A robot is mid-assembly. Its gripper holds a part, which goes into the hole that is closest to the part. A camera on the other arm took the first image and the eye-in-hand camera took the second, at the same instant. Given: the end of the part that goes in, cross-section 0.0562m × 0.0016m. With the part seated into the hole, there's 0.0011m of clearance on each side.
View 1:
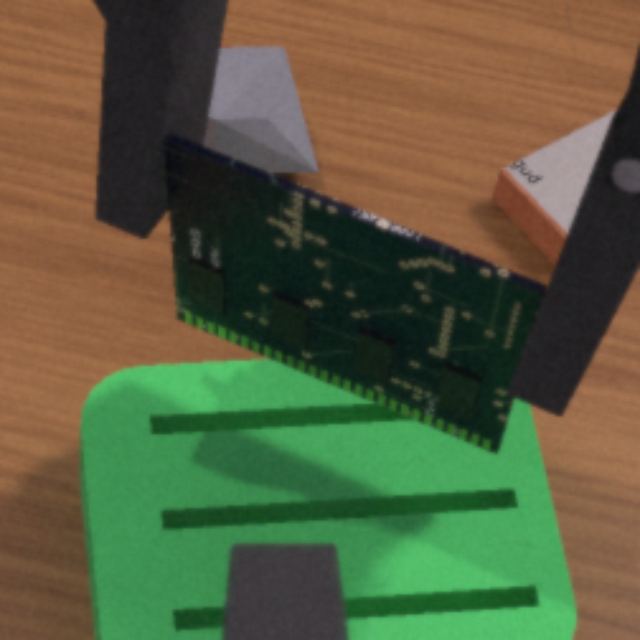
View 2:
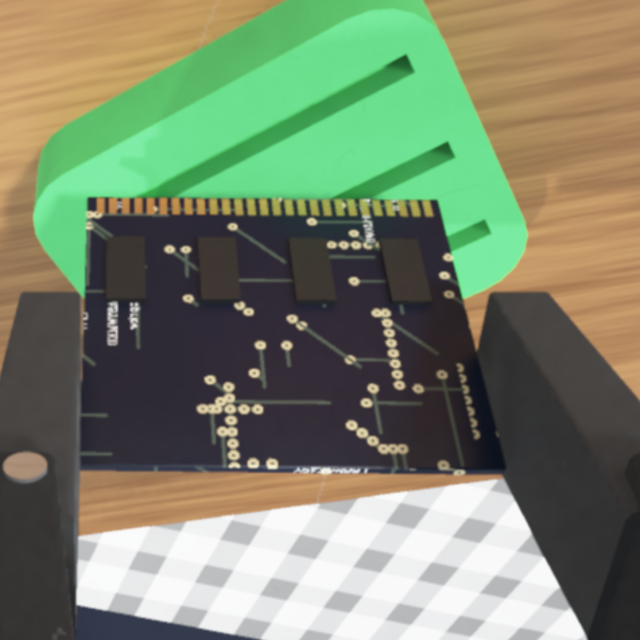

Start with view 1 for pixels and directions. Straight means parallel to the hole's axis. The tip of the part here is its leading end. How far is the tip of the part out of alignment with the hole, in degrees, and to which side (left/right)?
3 degrees, right
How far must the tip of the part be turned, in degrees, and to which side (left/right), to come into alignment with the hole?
3 degrees, left
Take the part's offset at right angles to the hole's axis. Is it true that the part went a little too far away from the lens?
No
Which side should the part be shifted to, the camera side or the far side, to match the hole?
The far side, 2 mm.
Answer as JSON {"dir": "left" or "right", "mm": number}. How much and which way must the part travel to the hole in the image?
{"dir": "left", "mm": 1}
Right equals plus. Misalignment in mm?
1 mm
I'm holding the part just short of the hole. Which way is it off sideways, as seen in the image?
Right.
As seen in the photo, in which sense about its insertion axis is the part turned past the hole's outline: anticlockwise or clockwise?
clockwise
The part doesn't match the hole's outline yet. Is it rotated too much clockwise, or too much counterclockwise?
It's rotated too much clockwise.
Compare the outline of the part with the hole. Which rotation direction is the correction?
Counterclockwise
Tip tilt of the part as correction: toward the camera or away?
As correction, the tip should be tilted 10° toward the camera.
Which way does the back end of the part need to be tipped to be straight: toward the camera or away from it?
The back end needs to be tipped away from the camera.
